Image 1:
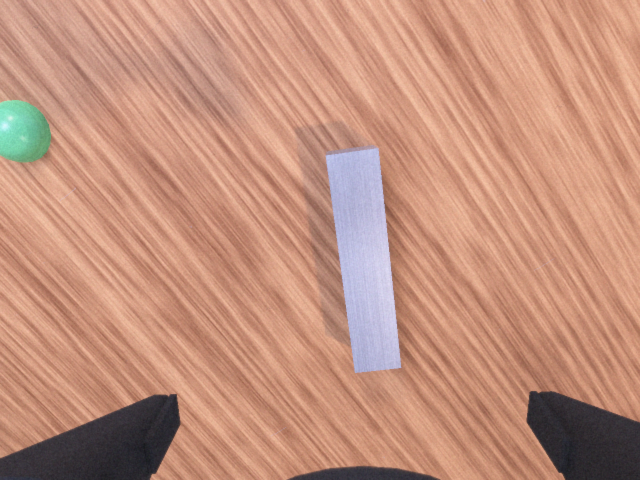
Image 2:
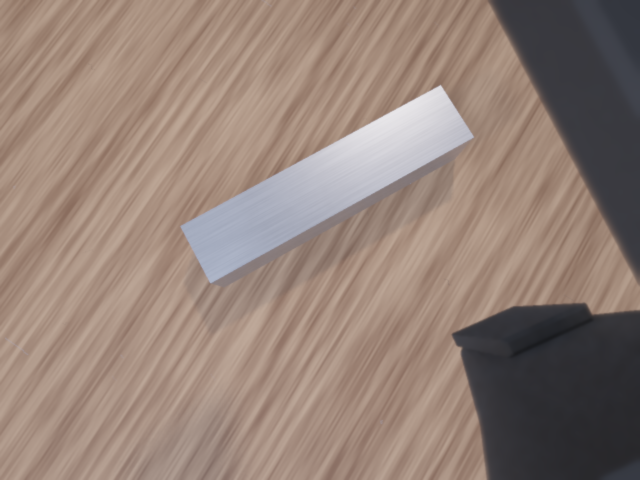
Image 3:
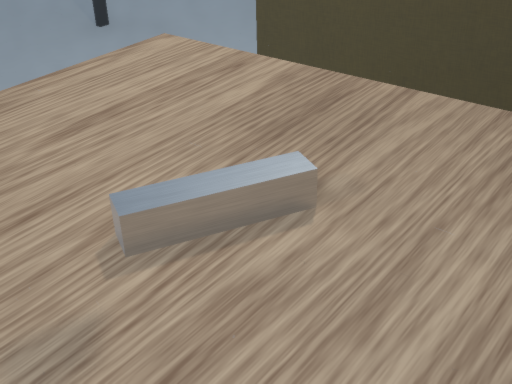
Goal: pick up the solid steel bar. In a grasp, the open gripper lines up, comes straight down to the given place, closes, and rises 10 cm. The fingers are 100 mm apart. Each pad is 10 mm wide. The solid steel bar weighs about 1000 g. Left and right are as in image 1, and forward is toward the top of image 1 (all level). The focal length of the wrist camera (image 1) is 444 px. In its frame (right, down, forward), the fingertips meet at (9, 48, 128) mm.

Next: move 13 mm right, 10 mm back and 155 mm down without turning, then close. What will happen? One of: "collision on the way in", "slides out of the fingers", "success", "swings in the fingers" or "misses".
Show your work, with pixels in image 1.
Open fingertips: (282, 267) and (442, 264)
Their height above the table: 19 mm
Way in: clear.
The fingers overlap it by 13 mm from their tips.
Width at the pads: 30 mm
Once gripped, the pads press on it about 5° from head-on.
Weight: about 1000 g
Center of mass: (364, 260), 3 mm horizontally from the middle of where it's gripped
The pads can hold that.
Answer: success

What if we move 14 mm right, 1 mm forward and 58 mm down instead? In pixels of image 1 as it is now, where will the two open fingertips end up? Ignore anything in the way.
(259, 318) and (502, 315)

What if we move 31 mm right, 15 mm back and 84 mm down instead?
(303, 327) and (514, 324)

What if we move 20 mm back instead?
(184, 465) and (519, 465)

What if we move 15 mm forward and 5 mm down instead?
(180, 353) and (526, 349)

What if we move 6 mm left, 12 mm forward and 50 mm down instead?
(204, 302) and (460, 298)

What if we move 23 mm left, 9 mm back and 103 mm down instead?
(203, 298) and (395, 295)
